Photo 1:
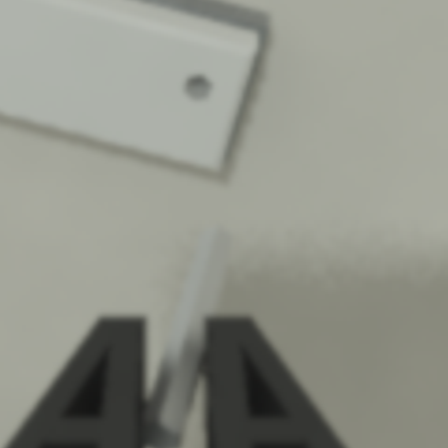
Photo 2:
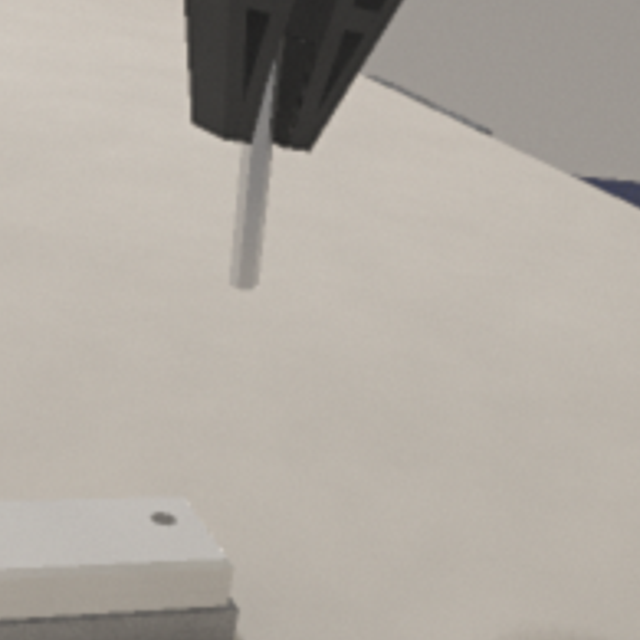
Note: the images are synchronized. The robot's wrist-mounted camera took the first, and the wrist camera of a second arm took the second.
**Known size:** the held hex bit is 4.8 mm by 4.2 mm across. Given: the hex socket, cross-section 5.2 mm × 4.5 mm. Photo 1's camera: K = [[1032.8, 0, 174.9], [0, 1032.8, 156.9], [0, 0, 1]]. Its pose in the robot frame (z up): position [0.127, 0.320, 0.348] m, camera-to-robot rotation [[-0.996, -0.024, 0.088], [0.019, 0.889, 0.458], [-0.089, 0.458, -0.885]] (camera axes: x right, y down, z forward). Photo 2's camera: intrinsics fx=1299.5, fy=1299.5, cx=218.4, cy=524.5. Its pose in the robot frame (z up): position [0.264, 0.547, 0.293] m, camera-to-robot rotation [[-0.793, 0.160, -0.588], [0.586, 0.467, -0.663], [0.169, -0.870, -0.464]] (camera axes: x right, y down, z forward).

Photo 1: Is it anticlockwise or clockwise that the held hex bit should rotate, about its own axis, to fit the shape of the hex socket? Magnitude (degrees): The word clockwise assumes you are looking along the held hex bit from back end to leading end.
Hard to tell from this view: probably between 33° clockwise and 1° anticlockwise. A closer look or another angle would help.
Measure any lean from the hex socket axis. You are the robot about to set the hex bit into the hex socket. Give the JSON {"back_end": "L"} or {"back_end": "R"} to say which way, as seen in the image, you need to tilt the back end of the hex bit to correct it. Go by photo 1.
{"back_end": "R"}
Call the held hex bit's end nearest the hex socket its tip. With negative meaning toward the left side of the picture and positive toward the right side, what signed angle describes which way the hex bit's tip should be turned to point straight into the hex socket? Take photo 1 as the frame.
-5°
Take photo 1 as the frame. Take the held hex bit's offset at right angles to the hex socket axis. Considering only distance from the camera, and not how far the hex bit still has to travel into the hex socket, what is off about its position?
It is too far from the camera
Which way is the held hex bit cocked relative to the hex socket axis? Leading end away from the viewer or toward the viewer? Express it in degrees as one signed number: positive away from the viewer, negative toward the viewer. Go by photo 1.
1
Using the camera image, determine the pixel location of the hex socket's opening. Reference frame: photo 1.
(197, 87)
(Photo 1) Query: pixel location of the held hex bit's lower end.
(217, 240)
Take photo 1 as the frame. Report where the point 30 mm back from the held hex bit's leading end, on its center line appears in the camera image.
(177, 380)
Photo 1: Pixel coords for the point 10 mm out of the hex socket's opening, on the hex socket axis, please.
(193, 112)
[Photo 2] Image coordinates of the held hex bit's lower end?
(243, 285)
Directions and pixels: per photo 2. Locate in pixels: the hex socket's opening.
(163, 518)
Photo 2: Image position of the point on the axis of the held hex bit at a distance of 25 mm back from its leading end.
(259, 127)
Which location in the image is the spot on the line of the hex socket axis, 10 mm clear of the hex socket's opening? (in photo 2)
(172, 467)
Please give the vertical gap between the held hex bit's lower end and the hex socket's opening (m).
0.043 m
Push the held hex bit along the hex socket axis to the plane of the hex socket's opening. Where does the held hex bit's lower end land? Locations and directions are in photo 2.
(199, 522)
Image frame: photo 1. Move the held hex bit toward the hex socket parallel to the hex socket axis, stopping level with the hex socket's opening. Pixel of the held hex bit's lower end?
(230, 105)
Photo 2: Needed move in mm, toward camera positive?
1 mm
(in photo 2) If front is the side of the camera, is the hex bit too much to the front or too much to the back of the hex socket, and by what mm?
Too much to the back, 1 mm.
